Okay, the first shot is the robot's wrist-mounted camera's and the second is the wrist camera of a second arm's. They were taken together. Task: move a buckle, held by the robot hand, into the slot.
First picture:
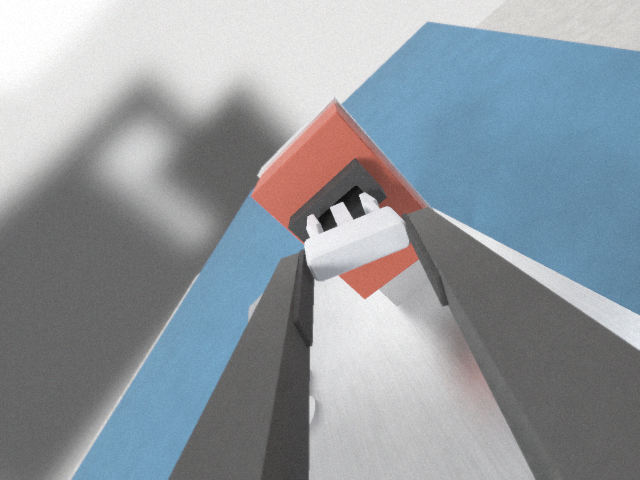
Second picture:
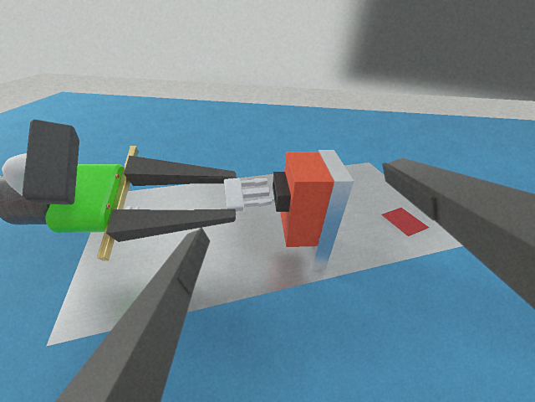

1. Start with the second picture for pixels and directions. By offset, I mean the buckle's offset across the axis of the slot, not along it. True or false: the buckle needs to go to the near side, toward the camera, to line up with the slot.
False

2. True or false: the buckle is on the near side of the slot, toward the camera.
True

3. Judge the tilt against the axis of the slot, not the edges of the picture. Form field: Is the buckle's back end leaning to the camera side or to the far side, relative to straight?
The back end leans 6° to the camera side.

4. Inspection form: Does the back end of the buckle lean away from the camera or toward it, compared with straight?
The back end leans 6° toward the camera.

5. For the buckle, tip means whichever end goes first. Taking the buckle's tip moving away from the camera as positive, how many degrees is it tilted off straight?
6°

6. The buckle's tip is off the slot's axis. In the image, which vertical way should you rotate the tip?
Down

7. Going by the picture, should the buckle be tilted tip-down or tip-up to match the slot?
tip-down
